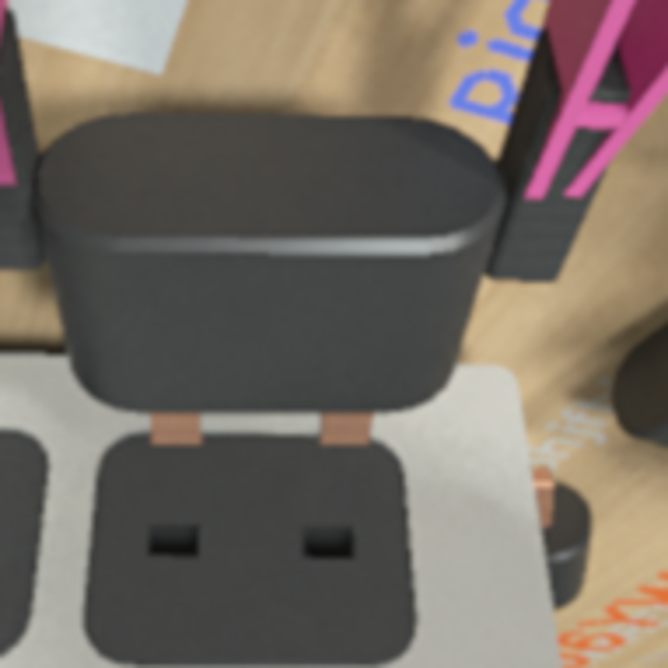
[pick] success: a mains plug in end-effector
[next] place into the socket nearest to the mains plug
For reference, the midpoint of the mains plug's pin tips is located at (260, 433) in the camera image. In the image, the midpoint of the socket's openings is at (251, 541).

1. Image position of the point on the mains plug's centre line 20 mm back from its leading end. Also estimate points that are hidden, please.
(264, 344)

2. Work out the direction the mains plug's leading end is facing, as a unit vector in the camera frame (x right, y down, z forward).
[-0.04, 0.55, 0.83]

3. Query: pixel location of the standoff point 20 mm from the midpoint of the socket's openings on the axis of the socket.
(256, 473)

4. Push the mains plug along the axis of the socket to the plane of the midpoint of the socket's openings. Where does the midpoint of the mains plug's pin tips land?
(256, 492)

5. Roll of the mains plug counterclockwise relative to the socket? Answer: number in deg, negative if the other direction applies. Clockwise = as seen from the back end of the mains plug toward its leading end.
1

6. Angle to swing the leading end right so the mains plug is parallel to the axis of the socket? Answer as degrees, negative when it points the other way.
-1

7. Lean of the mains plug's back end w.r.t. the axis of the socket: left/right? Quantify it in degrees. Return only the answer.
1° left

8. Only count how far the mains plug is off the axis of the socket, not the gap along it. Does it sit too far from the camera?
Yes.

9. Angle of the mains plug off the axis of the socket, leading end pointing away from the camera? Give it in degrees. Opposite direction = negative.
-1

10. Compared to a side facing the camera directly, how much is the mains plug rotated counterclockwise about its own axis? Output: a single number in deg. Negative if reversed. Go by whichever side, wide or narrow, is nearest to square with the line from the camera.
3
